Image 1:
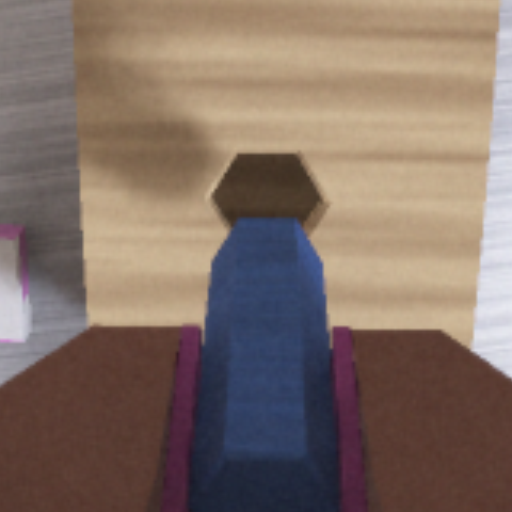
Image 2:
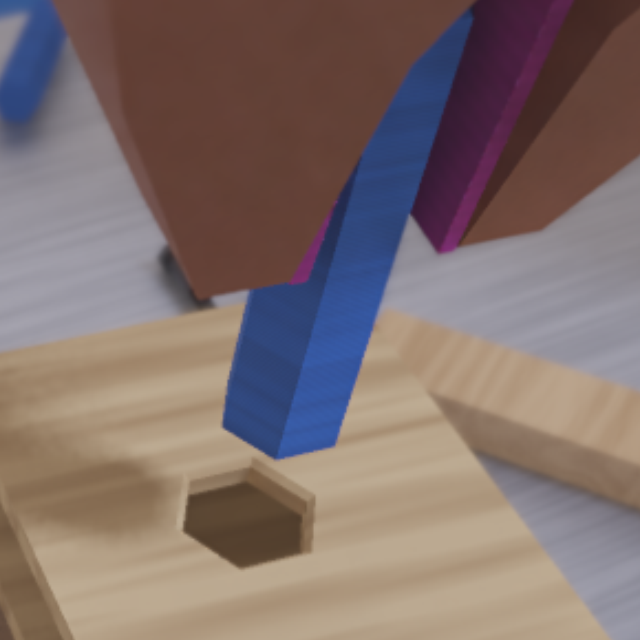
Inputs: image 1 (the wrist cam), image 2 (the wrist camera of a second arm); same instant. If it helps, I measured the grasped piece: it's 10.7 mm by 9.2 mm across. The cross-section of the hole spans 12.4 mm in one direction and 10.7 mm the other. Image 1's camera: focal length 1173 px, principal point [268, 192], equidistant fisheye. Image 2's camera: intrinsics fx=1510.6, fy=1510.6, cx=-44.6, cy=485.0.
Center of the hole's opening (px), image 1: [266, 203]
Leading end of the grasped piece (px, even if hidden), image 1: [267, 259]
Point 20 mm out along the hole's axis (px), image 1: [265, 286]
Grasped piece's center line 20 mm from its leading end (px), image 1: [265, 363]
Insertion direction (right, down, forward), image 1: [0.00, -0.37, 0.93]
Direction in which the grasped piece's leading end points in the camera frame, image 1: [0.00, -0.37, 0.93]
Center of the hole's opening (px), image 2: [246, 511]
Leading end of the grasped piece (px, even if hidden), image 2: [279, 417]
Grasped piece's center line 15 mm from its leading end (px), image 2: [317, 279]
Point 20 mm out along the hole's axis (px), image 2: [290, 348]
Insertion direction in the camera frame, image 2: [-0.03, 0.66, 0.75]
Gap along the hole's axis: 0.0127 m
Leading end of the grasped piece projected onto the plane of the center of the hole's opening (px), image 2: [251, 517]
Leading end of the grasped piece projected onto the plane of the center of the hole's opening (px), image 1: [267, 209]
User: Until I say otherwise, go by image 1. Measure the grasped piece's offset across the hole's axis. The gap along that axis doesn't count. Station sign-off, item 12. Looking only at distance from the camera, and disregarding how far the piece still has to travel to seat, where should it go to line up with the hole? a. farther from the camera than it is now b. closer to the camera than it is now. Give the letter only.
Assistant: b
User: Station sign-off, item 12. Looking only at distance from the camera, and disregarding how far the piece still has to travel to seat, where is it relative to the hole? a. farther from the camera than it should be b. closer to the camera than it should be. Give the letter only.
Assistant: a
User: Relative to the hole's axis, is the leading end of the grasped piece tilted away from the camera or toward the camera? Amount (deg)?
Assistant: 0°
